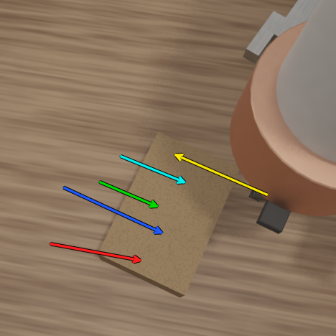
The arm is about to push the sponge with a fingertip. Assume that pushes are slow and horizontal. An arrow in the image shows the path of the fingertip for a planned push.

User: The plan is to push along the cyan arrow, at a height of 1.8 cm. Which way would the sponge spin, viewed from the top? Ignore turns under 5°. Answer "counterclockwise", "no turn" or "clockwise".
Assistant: clockwise
